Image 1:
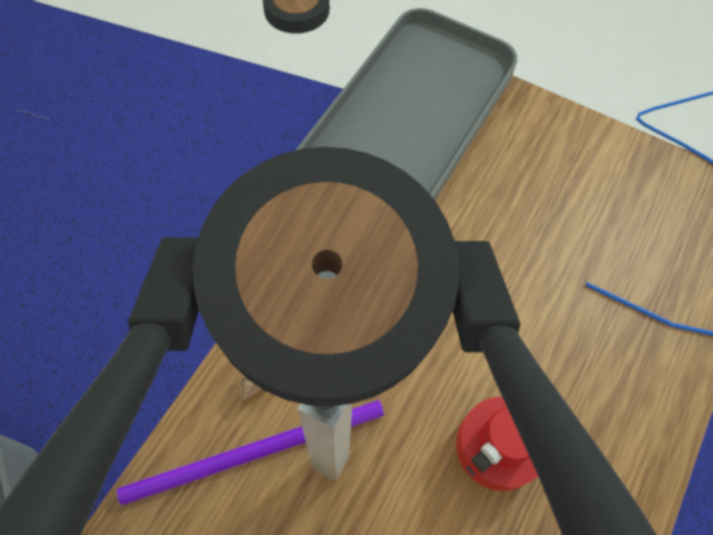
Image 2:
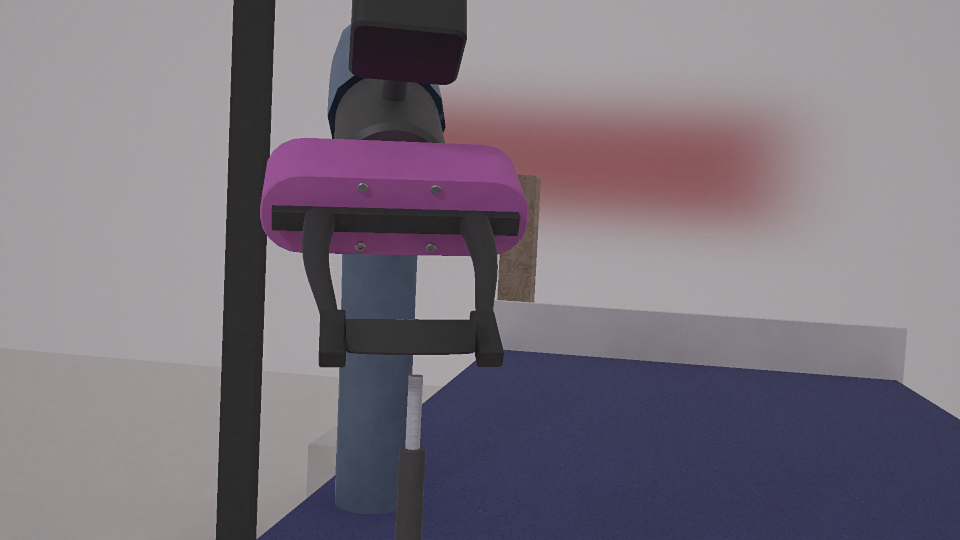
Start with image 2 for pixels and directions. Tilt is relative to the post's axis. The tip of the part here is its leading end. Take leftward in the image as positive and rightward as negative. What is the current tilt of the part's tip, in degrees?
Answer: -2°
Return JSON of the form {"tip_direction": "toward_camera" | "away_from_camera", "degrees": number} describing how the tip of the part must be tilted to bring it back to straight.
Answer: {"tip_direction": "away_from_camera", "degrees": 7}
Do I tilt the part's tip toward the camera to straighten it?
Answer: No.
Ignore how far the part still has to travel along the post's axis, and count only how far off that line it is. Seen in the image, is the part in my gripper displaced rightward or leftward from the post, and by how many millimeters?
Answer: Leftward, 2 mm
